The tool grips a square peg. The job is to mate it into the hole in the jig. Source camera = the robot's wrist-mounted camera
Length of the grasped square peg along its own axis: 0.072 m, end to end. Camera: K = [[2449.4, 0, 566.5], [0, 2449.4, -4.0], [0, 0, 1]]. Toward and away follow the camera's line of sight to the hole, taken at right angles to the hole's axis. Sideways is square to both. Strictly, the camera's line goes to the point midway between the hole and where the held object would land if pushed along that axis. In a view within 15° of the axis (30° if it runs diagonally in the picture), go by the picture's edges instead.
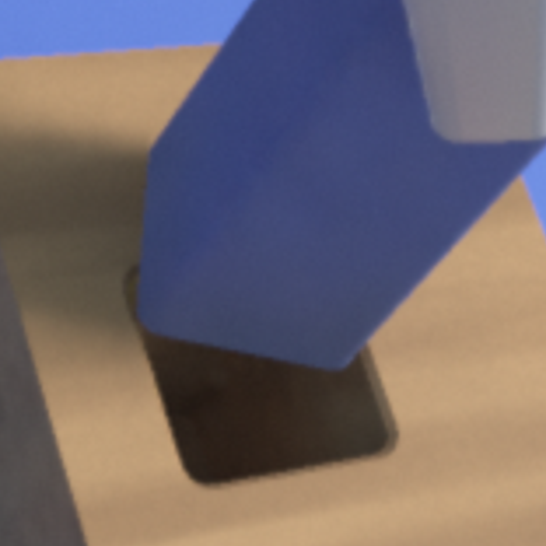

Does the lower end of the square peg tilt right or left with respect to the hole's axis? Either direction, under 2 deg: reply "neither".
neither
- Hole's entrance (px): (262, 360)
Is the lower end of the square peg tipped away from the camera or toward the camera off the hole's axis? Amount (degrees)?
0.0 deg
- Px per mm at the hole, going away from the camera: 10.7
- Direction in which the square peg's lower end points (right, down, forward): [-0.47, 0.54, 0.70]
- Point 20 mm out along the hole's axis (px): (366, 239)
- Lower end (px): (249, 253)
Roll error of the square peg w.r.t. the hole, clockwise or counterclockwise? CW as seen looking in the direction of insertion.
Clockwise
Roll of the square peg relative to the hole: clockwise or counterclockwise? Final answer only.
Clockwise
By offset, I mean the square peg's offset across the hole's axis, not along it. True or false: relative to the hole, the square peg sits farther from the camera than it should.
True
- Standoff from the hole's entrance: 1.1 mm
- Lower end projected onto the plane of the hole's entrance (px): (244, 259)
